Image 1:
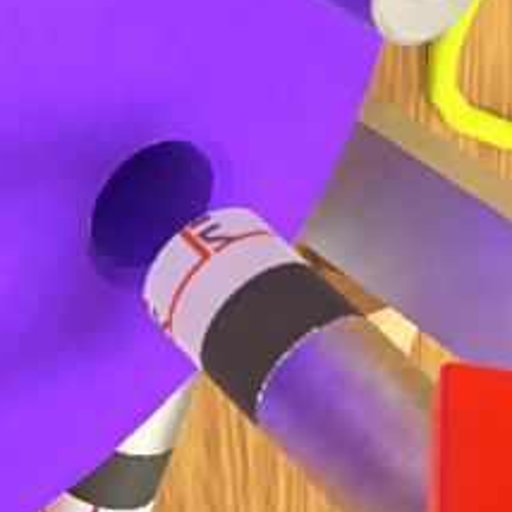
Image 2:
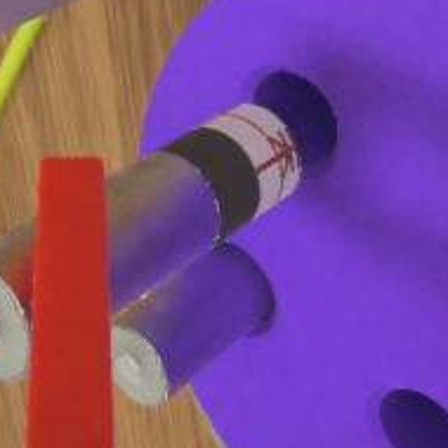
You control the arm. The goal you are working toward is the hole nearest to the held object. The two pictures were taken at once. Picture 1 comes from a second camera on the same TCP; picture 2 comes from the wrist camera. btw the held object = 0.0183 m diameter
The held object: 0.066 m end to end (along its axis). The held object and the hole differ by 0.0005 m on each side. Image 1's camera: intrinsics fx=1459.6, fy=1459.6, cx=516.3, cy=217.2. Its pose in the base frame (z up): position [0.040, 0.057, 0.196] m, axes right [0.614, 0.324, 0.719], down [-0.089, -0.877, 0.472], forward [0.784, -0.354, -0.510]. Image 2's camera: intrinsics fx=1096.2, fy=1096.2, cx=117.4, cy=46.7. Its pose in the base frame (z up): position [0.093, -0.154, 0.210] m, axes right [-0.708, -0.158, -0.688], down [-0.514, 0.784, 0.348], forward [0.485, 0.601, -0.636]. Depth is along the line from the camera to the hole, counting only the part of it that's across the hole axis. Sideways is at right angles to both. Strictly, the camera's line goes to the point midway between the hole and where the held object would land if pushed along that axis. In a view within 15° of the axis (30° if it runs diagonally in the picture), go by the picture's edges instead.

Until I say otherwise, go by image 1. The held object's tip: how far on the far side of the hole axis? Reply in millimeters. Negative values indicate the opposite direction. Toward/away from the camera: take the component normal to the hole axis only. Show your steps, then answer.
Image 1: tip at [205, 266], hole at [162, 211]
Image 2: tip at [257, 152], hole at [287, 123]
Let g be the gap along the axis, d the offset away from image 1's camera, and s the offset downward in image 1
s ≈ 2.1 mm
In image 1 it looks 8.4 mm out along the axis: 0.74 g + 0.67 d = 8.4
In image 2 it looks 1.3 mm across the axis (down is positive): -0.99 d + 0.11 s = 1.3
Solving: g = 12.3 mm, d = -1.1 mm
So: -1.1
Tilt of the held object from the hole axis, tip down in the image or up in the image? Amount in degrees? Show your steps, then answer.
Tip at [205, 266]
30 mm back along its center line: [353, 412]
If it were straight, that would be at [363, 393]
The difference has a component of 21.1 px down in the image
At about 8.75 px/mm, that's 21.1 / 8.75 = 2.4 mm
Its rear end leans asin(2.4 / 30) = 5° that way, so its tip points up in the image
So: 5° up
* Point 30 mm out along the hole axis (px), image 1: [310, 328]
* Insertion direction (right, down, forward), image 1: [-0.72, -0.47, 0.51]
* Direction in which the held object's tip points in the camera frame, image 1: [-0.68, -0.55, 0.49]
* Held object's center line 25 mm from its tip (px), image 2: [168, 207]
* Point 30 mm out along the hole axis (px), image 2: [182, 193]
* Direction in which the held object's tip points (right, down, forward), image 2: [0.66, -0.29, 0.69]
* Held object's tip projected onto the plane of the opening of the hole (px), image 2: [298, 124]
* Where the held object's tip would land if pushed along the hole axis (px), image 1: [147, 220]
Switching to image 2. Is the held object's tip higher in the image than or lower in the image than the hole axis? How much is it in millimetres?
1.4 mm lower
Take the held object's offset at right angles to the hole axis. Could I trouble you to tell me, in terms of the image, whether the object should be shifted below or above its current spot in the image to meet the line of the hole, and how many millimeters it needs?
Above, 1.4 mm
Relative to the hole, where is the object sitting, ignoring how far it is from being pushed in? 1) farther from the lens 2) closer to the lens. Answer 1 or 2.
2
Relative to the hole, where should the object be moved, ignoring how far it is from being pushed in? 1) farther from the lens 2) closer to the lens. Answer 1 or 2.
1
